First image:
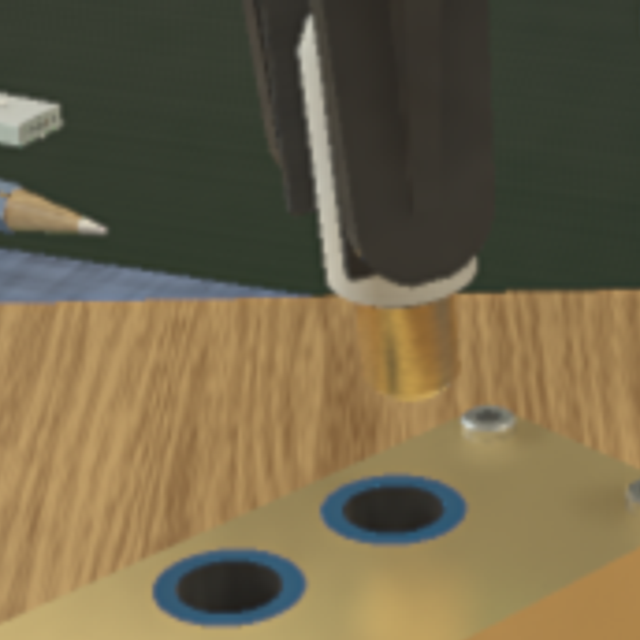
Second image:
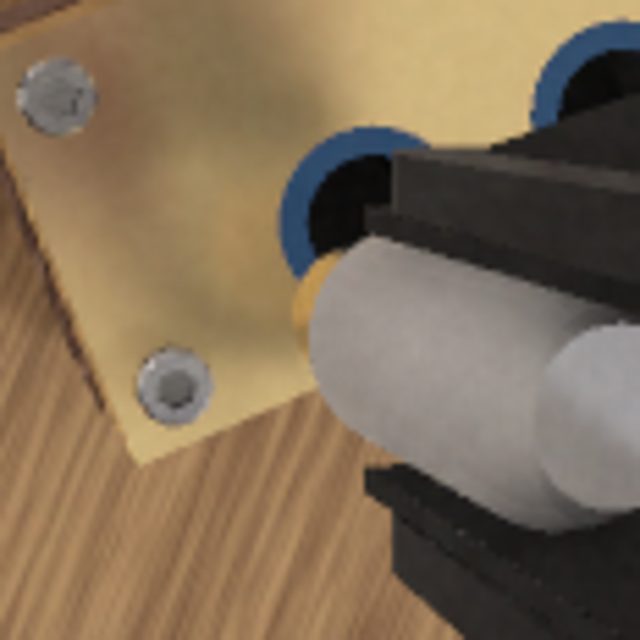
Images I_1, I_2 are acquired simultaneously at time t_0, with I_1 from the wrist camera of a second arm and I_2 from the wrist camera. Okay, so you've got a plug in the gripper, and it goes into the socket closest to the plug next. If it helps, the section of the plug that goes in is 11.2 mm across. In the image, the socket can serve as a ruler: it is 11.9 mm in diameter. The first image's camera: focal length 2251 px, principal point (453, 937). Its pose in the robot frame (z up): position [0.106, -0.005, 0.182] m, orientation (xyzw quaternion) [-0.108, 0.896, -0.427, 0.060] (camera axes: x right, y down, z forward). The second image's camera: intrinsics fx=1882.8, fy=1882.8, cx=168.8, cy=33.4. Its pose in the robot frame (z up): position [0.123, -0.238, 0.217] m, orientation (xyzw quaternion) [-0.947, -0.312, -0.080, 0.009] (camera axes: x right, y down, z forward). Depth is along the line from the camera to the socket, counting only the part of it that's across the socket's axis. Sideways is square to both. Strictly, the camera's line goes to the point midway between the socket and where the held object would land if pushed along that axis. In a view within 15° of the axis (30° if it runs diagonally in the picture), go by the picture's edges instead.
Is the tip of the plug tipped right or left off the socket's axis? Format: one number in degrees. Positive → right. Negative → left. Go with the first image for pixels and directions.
4
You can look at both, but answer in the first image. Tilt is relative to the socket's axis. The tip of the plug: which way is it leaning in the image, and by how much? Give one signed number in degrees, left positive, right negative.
-4°
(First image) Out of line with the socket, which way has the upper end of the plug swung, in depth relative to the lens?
Toward the lens
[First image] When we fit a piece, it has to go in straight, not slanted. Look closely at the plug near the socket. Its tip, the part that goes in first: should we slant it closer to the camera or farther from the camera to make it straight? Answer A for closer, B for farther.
A
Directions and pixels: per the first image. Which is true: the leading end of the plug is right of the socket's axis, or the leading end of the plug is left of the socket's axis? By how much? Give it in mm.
Right, 2.7 mm
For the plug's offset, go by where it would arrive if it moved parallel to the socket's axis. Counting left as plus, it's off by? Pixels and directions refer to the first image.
-2.7 mm
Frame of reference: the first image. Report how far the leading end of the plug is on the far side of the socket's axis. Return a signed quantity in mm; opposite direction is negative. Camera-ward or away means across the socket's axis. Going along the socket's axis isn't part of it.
7.1
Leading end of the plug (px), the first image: (413, 383)
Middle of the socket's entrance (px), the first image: (393, 509)
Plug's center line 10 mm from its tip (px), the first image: (405, 303)
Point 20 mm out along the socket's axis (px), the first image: (387, 346)
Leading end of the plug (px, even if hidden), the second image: (351, 311)
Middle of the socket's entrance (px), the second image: (372, 221)
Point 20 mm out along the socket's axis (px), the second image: (440, 255)
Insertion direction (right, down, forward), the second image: [-0.16, -0.03, 0.99]
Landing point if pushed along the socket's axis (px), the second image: (316, 287)
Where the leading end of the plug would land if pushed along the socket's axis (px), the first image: (416, 480)
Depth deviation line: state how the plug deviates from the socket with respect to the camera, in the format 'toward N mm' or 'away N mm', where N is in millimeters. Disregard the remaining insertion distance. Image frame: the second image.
toward 1.4 mm
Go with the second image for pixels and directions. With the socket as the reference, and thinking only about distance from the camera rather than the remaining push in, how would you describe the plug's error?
Closer to the camera than the target
